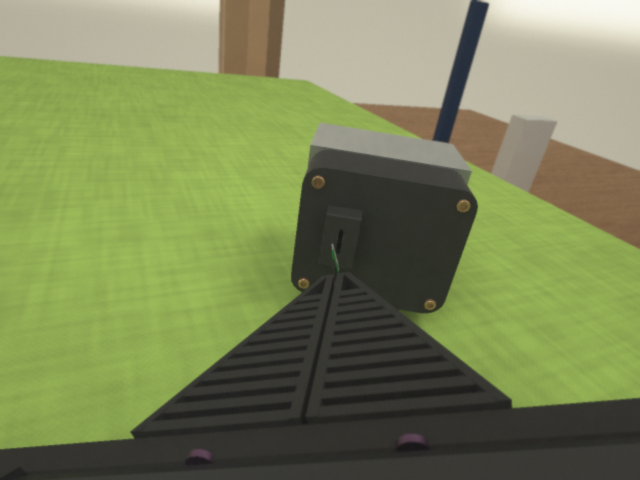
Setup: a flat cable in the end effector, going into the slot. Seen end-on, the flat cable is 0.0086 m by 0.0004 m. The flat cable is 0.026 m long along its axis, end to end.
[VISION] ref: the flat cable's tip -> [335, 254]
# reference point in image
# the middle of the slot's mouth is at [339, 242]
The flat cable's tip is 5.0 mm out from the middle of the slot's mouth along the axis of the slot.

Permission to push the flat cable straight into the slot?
Not yet. Swing the flat cable's back end 5 degrees left, pivoting on its tip. Turn it 22 degrees clockwise, as seen from its back end. Move the flat cable 1.0 mm right and 2.1 mm toward the camera. Then slide it straight in.

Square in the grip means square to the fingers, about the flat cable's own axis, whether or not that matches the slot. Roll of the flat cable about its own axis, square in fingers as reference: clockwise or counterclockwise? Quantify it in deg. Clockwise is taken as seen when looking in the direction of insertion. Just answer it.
0 degrees

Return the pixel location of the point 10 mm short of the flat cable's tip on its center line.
[336, 270]

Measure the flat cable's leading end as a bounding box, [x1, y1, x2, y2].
[331, 243, 338, 265]

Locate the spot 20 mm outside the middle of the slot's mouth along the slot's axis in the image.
[335, 274]

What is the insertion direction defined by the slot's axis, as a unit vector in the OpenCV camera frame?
[0.10, -0.47, 0.88]

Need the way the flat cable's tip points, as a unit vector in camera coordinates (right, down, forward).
[0.00, -0.45, 0.89]

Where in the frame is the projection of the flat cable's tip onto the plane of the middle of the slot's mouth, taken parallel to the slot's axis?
[336, 247]

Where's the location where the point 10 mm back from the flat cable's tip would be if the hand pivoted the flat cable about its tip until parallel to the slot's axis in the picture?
[333, 270]
